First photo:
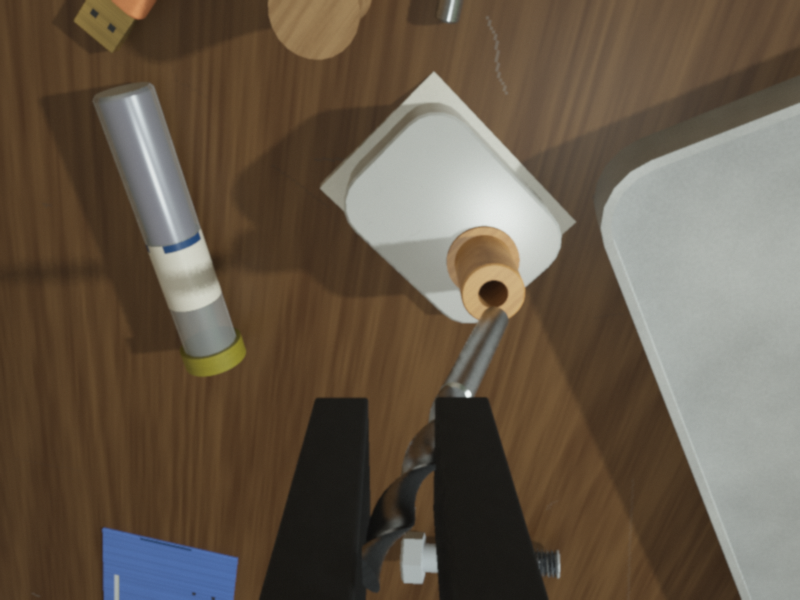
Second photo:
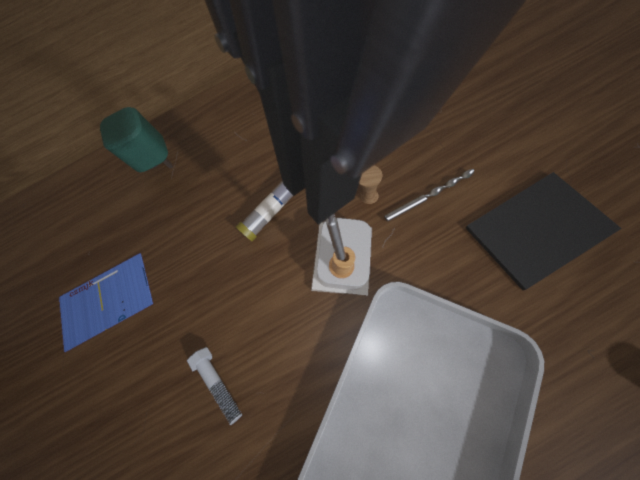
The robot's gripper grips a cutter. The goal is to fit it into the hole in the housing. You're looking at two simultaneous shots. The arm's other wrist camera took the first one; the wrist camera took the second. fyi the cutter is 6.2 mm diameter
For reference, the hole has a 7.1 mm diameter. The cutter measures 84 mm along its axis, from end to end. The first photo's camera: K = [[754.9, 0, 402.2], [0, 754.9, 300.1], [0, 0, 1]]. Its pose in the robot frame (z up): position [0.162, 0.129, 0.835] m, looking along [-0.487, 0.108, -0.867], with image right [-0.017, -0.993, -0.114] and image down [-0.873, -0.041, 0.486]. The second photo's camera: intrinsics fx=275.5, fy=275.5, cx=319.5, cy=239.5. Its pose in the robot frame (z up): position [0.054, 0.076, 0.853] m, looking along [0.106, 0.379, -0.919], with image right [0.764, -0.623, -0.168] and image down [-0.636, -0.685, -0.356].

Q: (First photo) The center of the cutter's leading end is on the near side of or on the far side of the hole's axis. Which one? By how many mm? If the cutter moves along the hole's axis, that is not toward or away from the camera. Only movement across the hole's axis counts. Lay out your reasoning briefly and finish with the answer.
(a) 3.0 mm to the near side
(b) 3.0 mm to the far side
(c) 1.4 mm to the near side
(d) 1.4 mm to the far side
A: The first photo: leading end at (495,318), hole at (493,294)
The second photo: leading end at (341,256), hole at (344,256)
Let g be the gap along the axis, d the offset away from the first photo's camera, and s the offset to the right in the first photo
s ≈ -1.2 mm
In the first photo it looks 5.3 mm out along the axis: 0.39 g + 0.92 d + 0.01 s = 5.3
In the second photo it looks -0.5 mm out along the axis: 0.3 g - 0.92 d - 0.26 s = -0.5
Solving: g = 6.5 mm, d = 3.0 mm
=> b
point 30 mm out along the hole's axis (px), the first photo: (511,351)
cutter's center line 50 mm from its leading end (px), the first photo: (436,433)
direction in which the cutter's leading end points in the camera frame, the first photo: [0.30, -0.36, 0.88]
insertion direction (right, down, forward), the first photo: [-0.01, -0.38, 0.93]
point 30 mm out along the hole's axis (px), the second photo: (348,241)
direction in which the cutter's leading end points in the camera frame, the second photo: [0.20, 0.55, 0.81]
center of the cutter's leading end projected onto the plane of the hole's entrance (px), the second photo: (340,259)
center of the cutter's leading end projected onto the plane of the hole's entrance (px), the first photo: (491,306)
